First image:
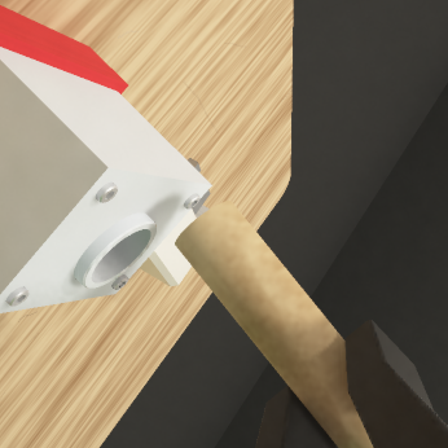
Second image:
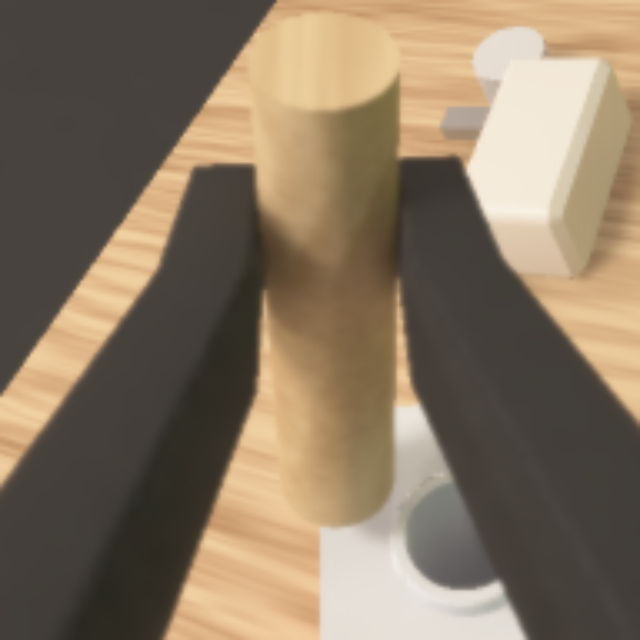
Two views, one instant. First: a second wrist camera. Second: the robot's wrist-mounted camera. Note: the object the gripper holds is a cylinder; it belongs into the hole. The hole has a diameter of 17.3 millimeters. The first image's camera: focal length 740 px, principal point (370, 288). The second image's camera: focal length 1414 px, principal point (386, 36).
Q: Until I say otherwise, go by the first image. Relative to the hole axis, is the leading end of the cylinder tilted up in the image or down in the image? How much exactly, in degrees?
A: Up, 6°

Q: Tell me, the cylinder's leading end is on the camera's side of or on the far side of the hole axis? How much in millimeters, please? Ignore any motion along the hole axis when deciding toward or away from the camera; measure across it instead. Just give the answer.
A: Far side, 1.0 mm

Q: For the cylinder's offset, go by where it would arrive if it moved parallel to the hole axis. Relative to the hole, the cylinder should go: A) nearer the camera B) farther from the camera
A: A

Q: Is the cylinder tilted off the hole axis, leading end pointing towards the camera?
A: Yes

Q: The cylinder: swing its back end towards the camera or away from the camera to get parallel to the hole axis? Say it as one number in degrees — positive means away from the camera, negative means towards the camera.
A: -3
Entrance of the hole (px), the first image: (122, 256)
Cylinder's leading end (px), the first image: (204, 223)
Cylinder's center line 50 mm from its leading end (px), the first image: (337, 389)
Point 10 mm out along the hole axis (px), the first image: (152, 286)
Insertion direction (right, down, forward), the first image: [-0.71, -0.70, 0.06]
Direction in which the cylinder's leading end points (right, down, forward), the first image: [-0.63, -0.77, 0.03]
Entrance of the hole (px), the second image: (464, 533)
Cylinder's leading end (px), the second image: (337, 476)
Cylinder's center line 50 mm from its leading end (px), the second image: (329, 239)
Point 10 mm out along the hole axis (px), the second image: (459, 495)
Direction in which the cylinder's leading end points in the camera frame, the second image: [0.00, 0.78, 0.63]
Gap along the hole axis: 7.3 mm
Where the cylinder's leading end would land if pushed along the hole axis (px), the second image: (343, 503)
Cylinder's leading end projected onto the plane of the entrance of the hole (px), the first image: (182, 202)
